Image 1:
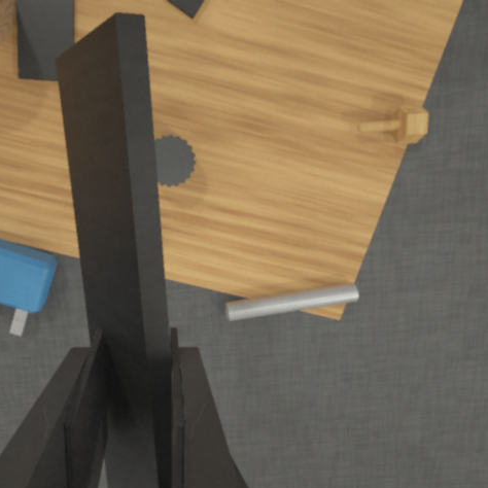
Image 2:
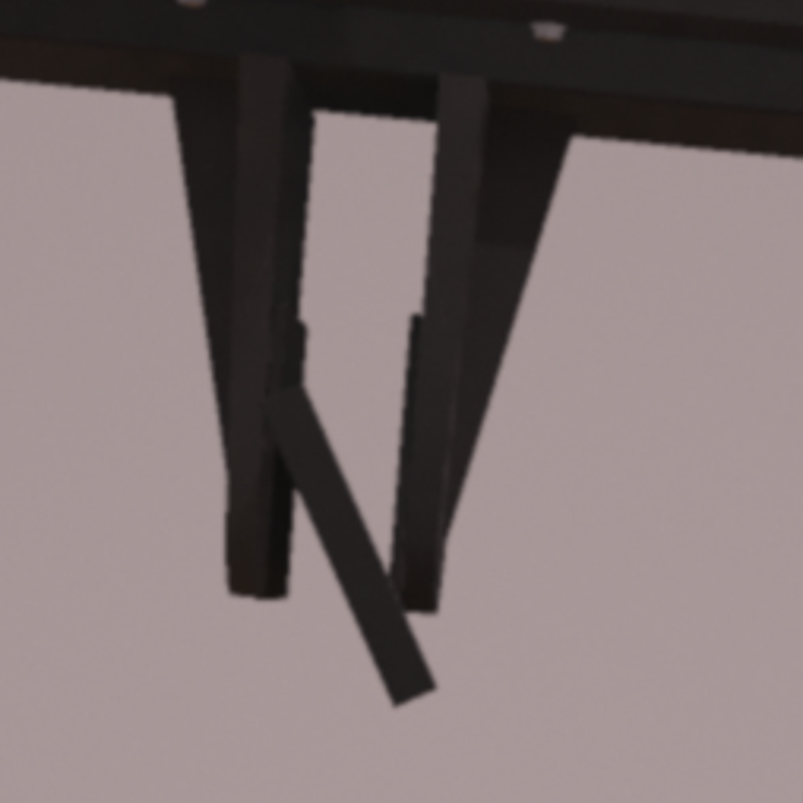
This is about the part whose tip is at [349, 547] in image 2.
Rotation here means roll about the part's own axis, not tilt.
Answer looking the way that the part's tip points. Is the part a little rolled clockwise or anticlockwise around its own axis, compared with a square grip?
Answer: Clockwise
